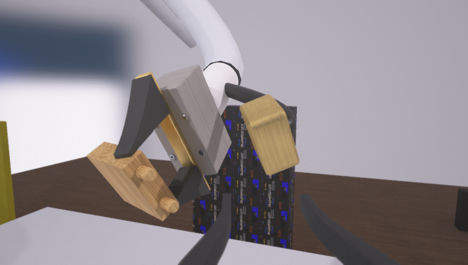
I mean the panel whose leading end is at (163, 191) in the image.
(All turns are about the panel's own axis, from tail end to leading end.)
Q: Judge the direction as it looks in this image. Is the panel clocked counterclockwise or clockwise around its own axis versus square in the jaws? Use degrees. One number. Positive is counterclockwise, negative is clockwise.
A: 4
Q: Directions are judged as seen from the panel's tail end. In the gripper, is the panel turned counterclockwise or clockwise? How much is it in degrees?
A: clockwise, 4°
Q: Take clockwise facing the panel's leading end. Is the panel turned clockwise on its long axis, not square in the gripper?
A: no
